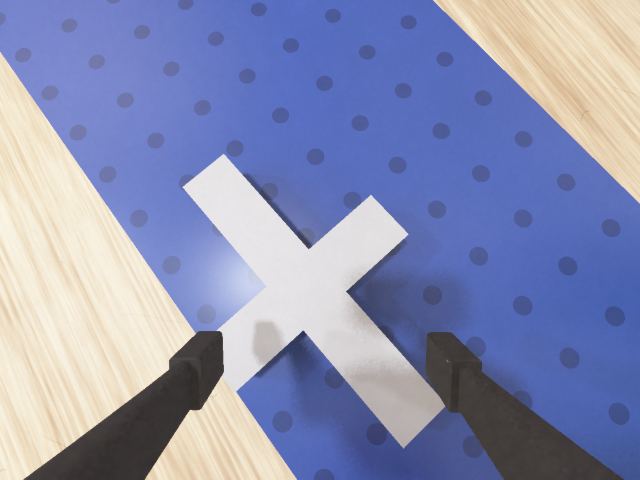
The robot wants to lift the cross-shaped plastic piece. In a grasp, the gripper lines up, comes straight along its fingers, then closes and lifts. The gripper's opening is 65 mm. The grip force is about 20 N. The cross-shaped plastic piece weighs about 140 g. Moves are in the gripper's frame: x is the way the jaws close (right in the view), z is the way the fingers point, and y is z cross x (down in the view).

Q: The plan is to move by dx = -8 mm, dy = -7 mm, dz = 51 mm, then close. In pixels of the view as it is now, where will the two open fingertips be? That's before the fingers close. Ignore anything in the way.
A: [242, 290] and [374, 290]

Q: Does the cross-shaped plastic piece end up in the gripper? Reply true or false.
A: true

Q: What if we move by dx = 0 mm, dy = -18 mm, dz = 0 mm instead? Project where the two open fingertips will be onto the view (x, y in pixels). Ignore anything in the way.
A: [221, 298] and [427, 298]

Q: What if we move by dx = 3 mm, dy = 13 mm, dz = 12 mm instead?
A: [245, 371] and [421, 372]
